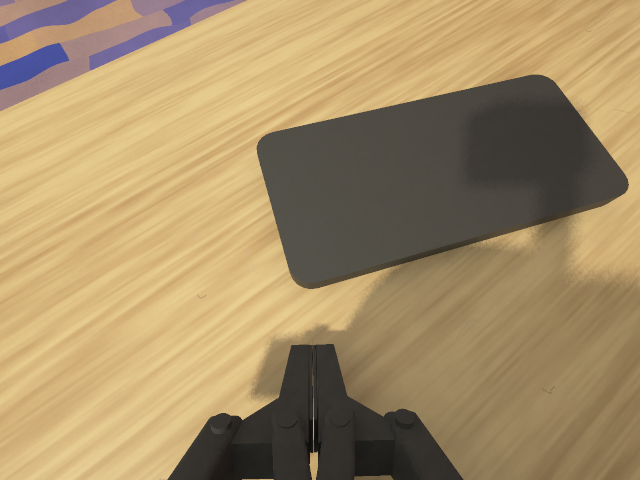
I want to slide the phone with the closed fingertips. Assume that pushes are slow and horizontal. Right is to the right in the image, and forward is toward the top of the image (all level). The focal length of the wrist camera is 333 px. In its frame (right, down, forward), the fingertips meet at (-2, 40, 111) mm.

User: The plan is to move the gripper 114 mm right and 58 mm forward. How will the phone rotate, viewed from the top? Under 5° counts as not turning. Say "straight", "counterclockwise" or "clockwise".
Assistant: straight

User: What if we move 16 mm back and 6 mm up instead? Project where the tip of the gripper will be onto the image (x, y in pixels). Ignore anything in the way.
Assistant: (312, 412)

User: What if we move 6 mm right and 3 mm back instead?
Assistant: (331, 366)

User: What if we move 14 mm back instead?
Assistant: (312, 404)

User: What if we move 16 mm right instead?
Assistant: (361, 358)
